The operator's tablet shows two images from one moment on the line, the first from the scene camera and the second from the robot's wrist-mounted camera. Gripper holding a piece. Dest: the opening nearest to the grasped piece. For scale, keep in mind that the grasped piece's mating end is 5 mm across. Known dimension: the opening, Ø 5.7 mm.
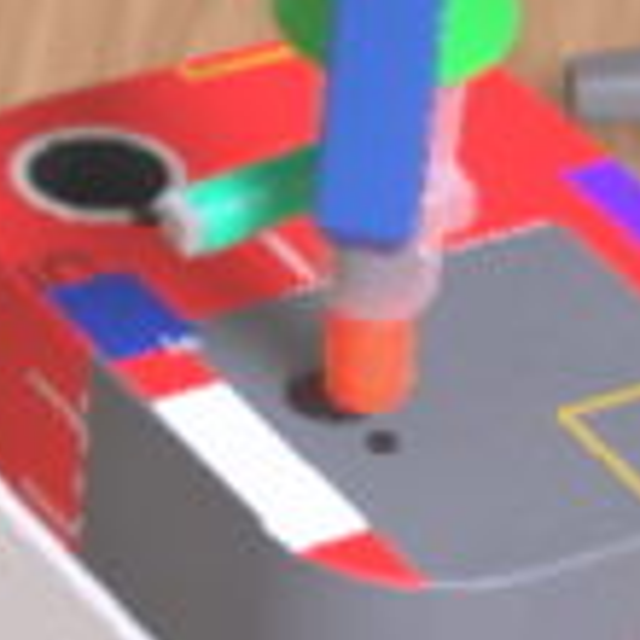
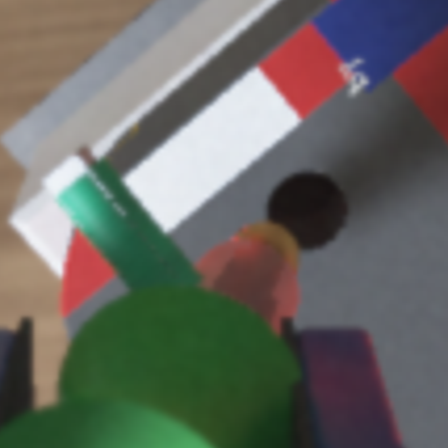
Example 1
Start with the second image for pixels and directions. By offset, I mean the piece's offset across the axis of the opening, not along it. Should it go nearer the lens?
Yes

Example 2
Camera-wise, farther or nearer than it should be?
Farther

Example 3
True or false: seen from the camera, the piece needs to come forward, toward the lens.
True

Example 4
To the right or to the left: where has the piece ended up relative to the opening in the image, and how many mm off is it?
To the left, 4 mm

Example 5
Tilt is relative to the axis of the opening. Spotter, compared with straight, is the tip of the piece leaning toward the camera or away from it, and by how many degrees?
Away from the camera, 3°

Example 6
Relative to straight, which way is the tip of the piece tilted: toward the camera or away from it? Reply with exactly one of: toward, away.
away

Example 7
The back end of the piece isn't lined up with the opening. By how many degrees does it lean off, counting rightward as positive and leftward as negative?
-11°

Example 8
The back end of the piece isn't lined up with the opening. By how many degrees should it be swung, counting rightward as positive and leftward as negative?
+11°

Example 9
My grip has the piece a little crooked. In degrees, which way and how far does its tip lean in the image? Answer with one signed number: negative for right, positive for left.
-11°
